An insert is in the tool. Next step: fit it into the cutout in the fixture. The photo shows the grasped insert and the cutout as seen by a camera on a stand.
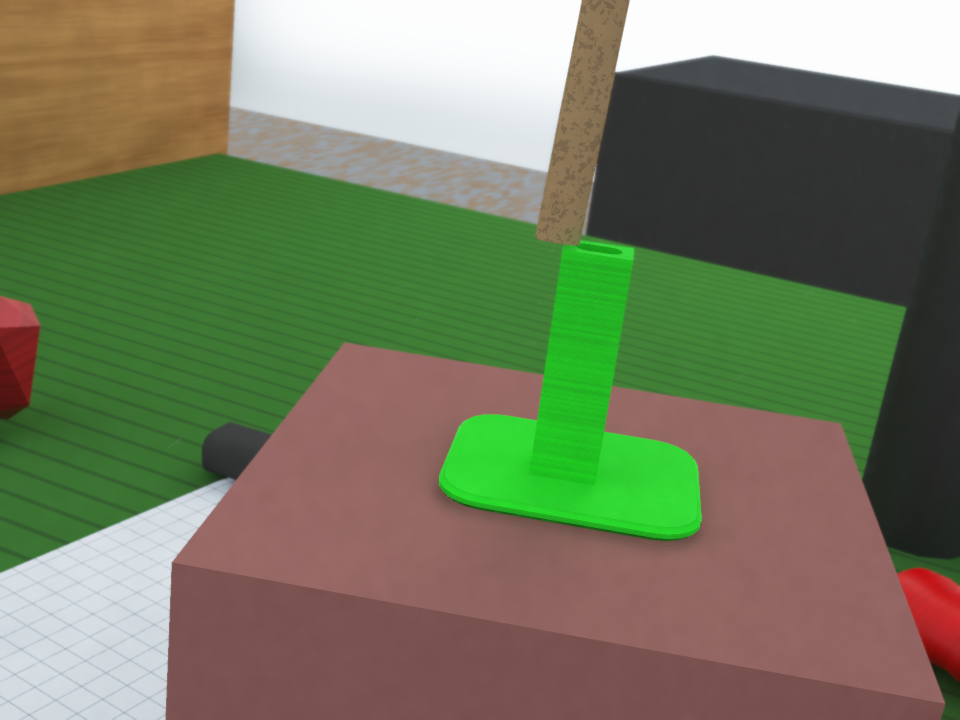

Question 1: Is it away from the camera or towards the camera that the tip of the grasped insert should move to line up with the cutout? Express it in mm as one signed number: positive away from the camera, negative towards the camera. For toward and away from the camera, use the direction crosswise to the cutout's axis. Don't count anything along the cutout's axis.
-0.4

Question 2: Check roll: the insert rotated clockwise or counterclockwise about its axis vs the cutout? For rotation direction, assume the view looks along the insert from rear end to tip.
counterclockwise

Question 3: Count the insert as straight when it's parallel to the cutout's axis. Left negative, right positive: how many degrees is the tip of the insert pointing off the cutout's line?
-2.9°

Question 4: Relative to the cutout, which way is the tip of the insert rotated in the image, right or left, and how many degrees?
Left, 2.9 degrees

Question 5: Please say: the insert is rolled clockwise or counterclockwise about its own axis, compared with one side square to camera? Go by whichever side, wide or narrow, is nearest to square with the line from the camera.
counterclockwise
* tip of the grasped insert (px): (557, 240)
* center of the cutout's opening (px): (599, 249)
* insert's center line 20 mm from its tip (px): (581, 121)
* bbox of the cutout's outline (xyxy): [575, 243, 622, 254]
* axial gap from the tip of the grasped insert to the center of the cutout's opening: 0.4 mm
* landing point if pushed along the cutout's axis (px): (557, 242)
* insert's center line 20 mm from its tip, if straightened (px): (575, 120)
